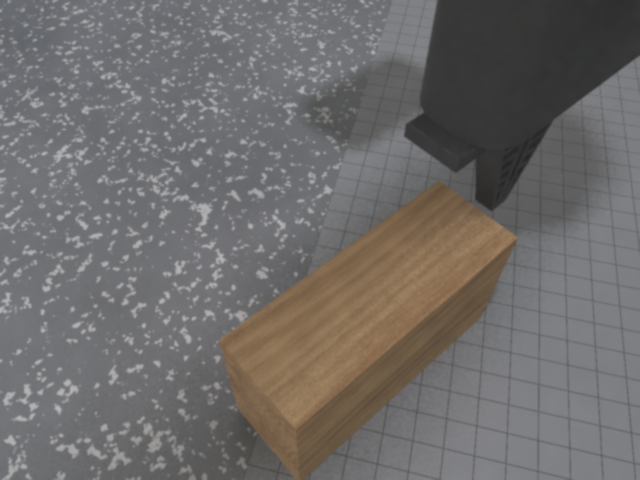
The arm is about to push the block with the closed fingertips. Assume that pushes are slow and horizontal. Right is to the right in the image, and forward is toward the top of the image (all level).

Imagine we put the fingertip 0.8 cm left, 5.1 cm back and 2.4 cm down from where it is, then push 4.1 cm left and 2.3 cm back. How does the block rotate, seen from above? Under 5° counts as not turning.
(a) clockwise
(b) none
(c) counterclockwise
b
